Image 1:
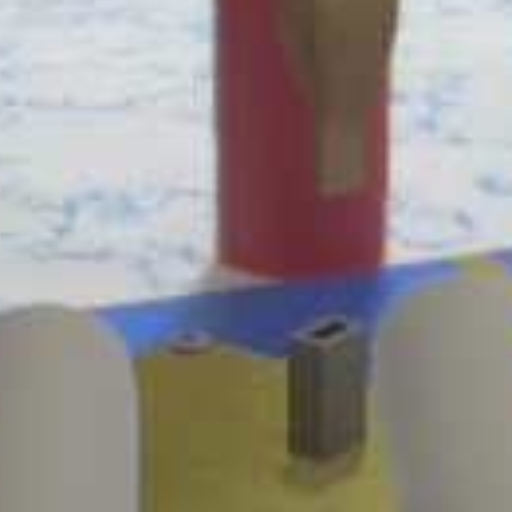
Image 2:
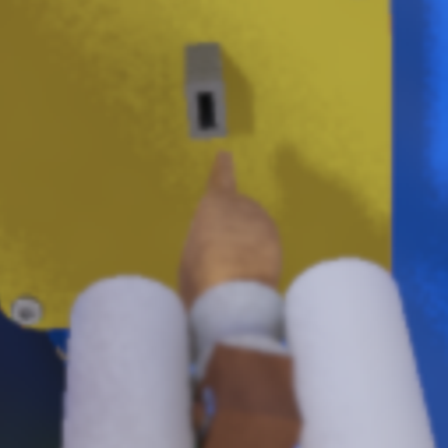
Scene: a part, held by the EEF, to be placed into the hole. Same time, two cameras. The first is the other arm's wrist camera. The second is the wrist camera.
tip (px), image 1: [339, 191]
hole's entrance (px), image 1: [328, 330]
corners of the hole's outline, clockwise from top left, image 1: [306, 335], [335, 321], [350, 325], [321, 339]
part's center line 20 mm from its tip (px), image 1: [338, 33]
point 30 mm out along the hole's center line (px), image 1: [331, 100]
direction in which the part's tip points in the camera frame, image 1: [0.01, 0.95, 0.30]
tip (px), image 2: [219, 167]
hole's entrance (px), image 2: [206, 110]
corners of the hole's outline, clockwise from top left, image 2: [197, 93], [212, 92], [215, 128], [200, 129]
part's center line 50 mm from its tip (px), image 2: [243, 408]
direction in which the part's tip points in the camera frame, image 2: [-0.09, -0.53, 0.85]
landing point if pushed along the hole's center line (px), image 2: [215, 110]
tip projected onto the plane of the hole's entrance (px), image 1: [337, 333]
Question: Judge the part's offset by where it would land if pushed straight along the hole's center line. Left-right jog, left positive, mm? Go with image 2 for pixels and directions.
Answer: 1.4 mm
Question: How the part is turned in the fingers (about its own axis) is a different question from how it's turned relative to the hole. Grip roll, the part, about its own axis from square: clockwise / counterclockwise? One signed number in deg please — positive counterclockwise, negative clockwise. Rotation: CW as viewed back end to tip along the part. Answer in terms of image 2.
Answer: -20.4
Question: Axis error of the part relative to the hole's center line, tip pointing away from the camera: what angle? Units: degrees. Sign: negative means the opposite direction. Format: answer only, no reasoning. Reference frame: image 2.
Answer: -3.0
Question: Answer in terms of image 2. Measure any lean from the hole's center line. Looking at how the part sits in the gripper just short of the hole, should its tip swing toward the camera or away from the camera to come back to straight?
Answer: Its tip should swing 3.0° away from the camera.
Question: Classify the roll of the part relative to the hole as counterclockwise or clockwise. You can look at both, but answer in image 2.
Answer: clockwise
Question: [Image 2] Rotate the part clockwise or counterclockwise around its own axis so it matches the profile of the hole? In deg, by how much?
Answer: counterclockwise, 20.3°
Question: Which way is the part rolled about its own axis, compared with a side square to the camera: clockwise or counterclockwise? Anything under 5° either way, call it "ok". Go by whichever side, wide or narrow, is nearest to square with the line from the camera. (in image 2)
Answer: clockwise
